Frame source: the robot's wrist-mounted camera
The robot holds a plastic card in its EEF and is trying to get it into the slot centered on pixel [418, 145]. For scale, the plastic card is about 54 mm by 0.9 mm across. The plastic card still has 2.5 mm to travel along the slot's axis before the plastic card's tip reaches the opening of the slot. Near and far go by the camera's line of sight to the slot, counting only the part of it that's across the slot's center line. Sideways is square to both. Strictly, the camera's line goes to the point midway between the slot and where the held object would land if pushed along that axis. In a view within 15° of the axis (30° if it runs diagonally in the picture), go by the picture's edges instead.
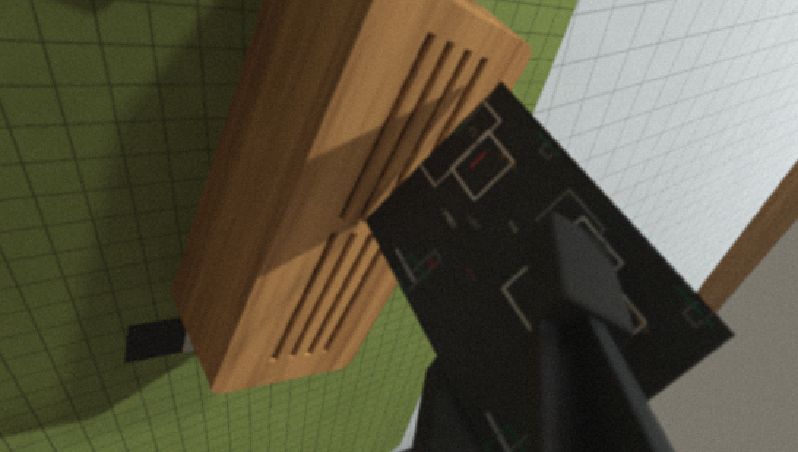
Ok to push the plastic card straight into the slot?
No. Swing the plastic card's rear end 5 degrees to the right and 5 degrees away from the viewer, pivoting on its tip. Roll it 18 degrees anticlockwise, as seen from its rear end. Move the plastic card 0.8 mm to the left and 2.9 mm toward the viewer. Then guide it straight in.
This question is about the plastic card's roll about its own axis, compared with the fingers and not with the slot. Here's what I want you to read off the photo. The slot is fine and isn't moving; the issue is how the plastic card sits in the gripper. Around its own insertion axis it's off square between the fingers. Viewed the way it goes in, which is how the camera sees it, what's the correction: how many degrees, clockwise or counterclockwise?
18 degrees counterclockwise
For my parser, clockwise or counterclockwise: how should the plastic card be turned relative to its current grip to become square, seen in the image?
counterclockwise
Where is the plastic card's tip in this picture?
(430, 153)
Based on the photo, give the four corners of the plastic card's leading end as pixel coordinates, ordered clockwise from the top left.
(497, 84), (499, 86), (369, 217), (367, 216)
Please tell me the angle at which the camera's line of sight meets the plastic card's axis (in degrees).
44 degrees
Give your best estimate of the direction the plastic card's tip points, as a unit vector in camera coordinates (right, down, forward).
[-0.49, -0.72, 0.49]
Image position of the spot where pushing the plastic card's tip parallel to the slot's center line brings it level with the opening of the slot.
(426, 148)
